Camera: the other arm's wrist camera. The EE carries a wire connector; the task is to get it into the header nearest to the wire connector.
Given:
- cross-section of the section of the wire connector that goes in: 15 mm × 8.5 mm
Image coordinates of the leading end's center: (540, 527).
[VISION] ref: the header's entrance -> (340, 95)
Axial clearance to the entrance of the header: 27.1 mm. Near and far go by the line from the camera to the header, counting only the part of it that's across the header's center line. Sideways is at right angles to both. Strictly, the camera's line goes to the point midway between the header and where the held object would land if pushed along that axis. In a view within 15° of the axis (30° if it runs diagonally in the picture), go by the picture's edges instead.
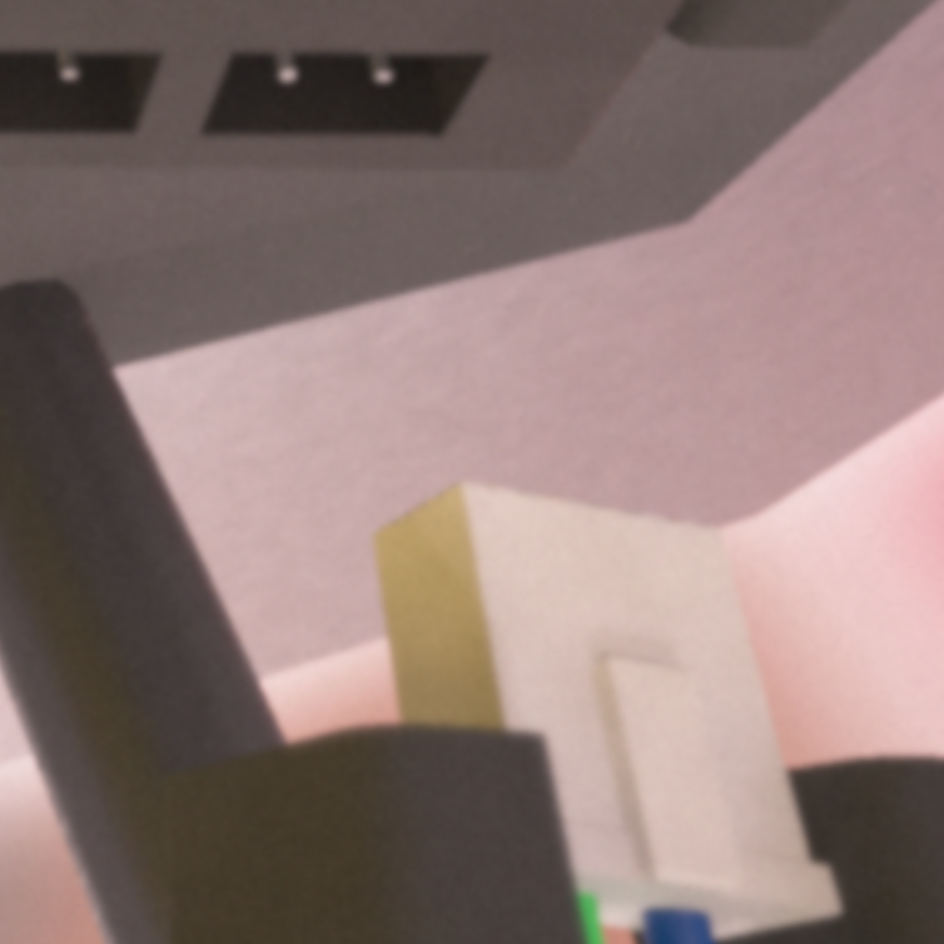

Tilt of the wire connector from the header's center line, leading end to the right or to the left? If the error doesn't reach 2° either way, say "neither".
Right
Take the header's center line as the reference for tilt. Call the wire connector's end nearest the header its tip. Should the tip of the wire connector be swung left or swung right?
It should be swung left.
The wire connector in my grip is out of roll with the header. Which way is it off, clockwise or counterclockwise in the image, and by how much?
Clockwise, by 14.3°.
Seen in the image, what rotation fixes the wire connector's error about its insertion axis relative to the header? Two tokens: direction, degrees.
anticlockwise 14.3
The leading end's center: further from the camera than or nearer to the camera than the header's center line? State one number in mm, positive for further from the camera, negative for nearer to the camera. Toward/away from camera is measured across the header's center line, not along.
+4.1
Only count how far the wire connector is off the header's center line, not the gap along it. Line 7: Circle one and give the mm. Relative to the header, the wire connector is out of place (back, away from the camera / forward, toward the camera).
Back, away from the camera, 4.1 mm
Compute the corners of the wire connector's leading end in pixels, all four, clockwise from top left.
(371, 530), (461, 476), (719, 525), (613, 574)
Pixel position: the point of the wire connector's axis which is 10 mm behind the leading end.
(580, 719)
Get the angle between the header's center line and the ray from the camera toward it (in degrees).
57.5°
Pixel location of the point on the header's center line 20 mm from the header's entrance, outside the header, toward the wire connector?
(416, 390)
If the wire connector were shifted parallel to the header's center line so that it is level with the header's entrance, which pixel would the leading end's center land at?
(421, 113)
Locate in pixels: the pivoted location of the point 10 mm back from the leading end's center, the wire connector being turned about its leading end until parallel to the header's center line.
(596, 719)
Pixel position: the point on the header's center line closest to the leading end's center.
(447, 513)
